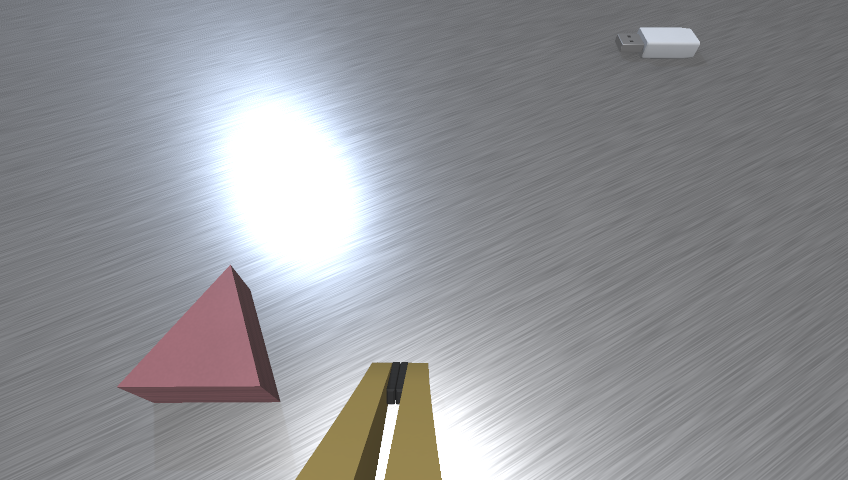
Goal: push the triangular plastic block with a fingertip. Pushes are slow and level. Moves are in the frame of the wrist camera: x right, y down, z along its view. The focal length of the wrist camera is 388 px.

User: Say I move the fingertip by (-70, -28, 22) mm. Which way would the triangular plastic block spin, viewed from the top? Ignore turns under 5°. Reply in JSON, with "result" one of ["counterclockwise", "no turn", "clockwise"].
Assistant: {"result": "counterclockwise"}

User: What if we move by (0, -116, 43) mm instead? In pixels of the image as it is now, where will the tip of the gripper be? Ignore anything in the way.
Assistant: (407, 45)

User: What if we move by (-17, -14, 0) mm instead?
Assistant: (341, 321)
